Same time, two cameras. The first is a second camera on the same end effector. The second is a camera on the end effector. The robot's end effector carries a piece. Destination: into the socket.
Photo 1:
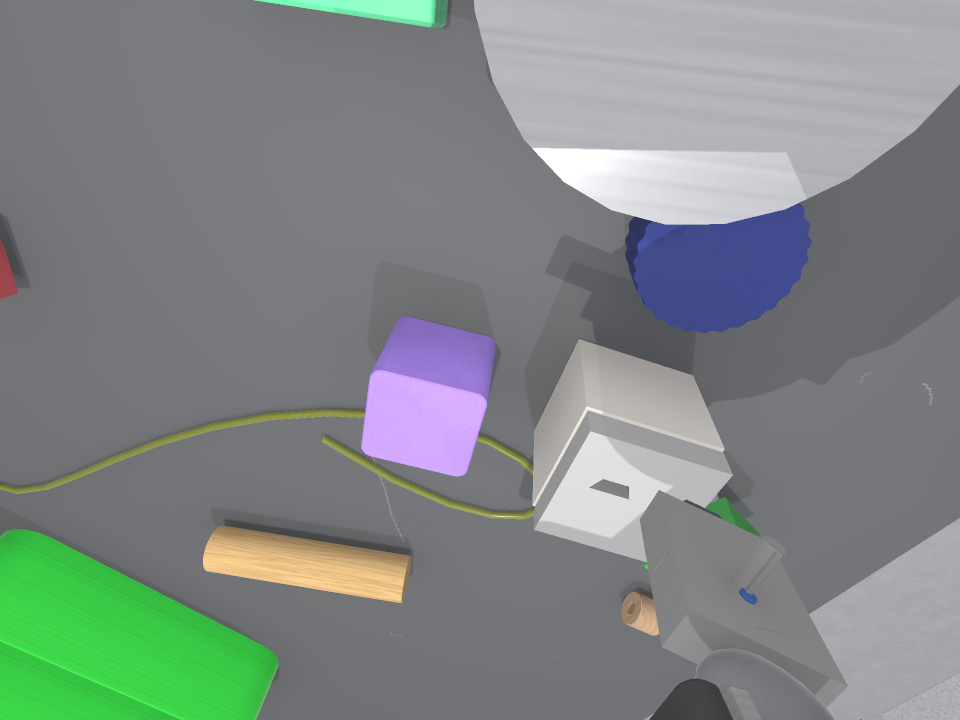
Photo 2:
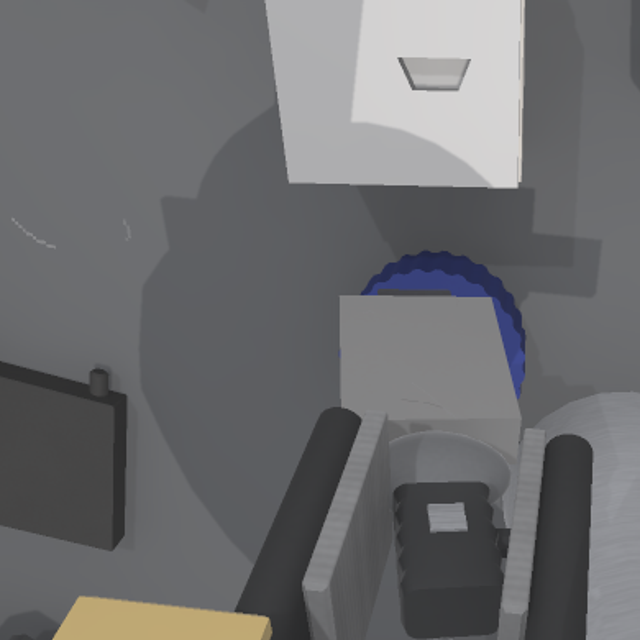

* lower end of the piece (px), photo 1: (697, 513)
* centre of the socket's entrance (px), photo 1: (612, 488)
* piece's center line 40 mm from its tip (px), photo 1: (764, 699)
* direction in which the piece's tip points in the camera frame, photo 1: [0.19, -0.29, 0.94]
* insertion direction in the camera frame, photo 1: [0.11, -0.54, 0.83]
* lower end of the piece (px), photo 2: (414, 300)
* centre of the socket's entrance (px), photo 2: (434, 74)
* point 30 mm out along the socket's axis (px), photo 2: (413, 90)
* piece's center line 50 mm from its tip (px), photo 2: (443, 524)
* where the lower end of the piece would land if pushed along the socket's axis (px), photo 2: (433, 252)
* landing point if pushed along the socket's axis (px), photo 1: (666, 417)
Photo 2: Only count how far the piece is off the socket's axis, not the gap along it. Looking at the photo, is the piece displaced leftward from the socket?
Yes
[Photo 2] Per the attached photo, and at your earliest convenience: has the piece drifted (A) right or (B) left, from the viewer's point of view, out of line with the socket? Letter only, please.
B
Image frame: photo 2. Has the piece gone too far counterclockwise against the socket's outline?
No
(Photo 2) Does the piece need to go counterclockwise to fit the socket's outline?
Yes
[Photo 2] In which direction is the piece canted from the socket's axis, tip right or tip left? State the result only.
left
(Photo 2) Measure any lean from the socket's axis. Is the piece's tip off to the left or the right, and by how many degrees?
The left, 9°
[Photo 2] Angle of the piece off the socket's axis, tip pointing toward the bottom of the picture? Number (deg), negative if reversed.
-13
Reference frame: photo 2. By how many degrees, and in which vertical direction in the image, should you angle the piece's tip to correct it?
13° down
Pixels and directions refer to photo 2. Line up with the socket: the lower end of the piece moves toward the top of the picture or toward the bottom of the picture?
up
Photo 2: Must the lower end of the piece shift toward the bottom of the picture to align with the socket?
no
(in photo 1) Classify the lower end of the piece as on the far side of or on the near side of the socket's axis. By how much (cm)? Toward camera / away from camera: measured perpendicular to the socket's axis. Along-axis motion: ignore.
near side, 2.2 cm
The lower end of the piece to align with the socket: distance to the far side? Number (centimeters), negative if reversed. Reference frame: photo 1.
2.2
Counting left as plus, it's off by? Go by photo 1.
-17 mm
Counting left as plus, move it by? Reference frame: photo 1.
17 mm
